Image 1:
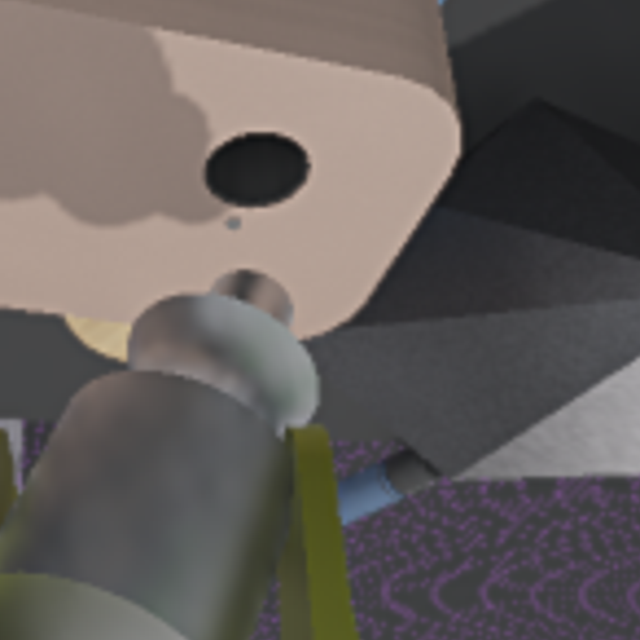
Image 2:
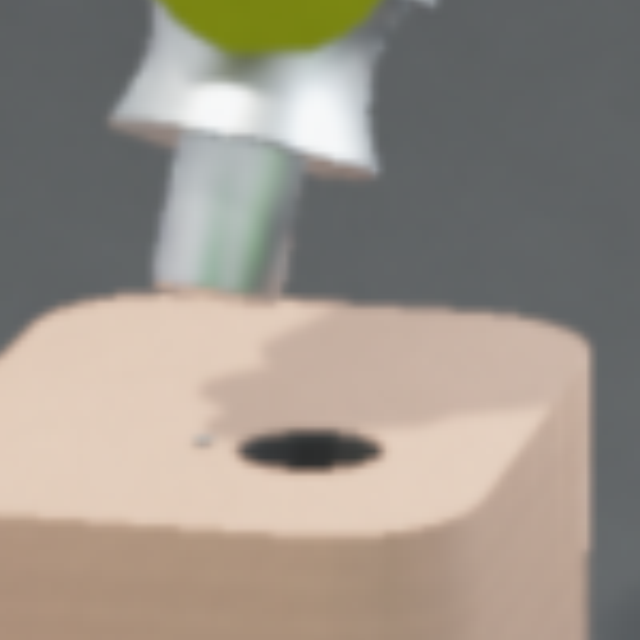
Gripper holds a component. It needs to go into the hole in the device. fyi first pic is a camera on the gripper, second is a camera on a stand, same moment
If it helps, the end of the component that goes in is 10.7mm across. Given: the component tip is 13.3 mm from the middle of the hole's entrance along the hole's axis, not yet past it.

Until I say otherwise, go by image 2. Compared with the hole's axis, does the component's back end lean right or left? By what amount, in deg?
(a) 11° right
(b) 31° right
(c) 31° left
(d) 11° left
a
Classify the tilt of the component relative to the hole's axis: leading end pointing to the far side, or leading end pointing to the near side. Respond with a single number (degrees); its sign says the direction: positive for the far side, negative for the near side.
-21
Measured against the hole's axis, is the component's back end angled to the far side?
yes
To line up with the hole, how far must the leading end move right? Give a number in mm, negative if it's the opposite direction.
7.8
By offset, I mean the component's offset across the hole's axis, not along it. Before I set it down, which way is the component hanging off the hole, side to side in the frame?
Left
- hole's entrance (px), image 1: [256, 171]
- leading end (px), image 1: [252, 304]
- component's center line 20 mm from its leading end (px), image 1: [199, 420]
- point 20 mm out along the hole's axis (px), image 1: [266, 310]
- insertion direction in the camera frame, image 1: [-0.01, -0.90, 0.43]
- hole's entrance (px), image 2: [310, 450]
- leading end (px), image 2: [214, 295]
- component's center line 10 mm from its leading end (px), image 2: [237, 176]
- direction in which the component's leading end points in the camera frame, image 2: [-0.19, 0.98, -0.05]
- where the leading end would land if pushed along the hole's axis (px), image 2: [215, 449]
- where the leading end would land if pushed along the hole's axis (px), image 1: [246, 217]
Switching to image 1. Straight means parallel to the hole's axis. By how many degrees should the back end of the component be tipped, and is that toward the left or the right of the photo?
19°, toward the right.
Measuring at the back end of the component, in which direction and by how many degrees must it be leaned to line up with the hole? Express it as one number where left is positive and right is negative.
-19°
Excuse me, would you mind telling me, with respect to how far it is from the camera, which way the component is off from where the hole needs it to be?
Too far from the camera
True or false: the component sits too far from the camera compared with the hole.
True
